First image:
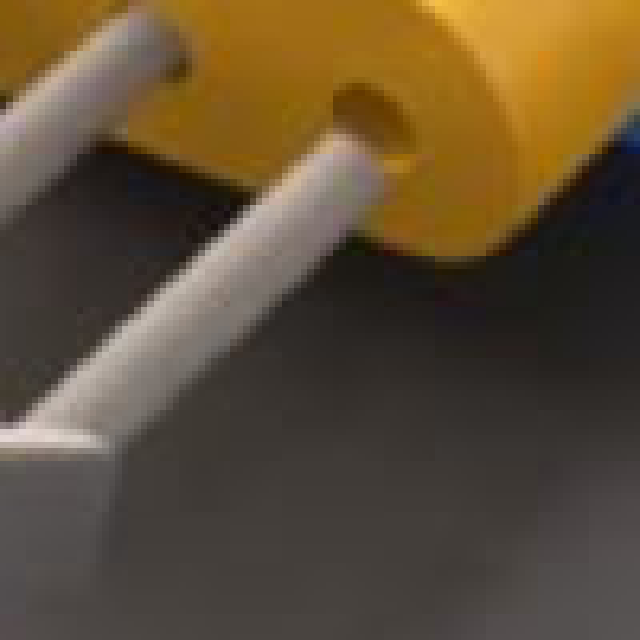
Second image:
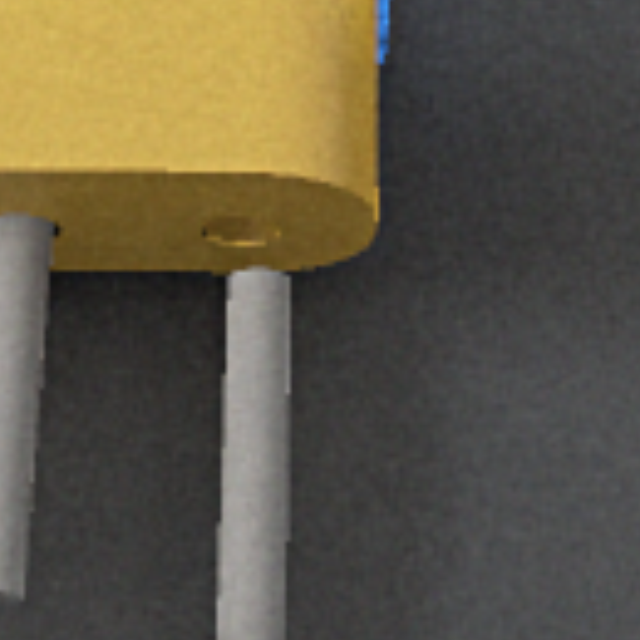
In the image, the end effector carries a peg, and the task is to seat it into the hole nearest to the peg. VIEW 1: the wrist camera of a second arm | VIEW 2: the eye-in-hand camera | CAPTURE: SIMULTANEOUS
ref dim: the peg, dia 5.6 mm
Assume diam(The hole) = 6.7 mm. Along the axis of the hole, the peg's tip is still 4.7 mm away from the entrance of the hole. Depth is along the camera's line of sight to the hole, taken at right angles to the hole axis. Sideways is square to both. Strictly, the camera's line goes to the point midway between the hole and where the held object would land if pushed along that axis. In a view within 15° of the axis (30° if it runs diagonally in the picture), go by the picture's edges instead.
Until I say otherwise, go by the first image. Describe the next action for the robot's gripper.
Move the peg 1 mm toward the top of the picture and 1 mm to the far side. Then guide it straight in.
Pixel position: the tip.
[354, 170]
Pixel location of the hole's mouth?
[374, 125]
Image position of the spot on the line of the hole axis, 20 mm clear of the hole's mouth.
[194, 294]
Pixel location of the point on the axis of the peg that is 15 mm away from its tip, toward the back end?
[218, 298]
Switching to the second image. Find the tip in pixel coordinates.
[259, 279]
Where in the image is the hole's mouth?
[241, 231]
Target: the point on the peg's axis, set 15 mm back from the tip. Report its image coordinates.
[255, 445]
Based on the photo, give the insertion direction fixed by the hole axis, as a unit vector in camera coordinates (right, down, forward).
[0.00, -0.89, 0.46]
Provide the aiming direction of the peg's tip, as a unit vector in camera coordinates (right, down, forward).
[0.00, -0.89, 0.46]
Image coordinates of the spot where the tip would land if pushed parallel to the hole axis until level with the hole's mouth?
[260, 230]
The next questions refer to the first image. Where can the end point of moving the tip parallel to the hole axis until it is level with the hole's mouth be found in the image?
[395, 131]
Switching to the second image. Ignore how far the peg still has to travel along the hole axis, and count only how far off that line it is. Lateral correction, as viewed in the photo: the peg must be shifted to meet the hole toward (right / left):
Left
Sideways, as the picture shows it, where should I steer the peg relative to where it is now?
Further left
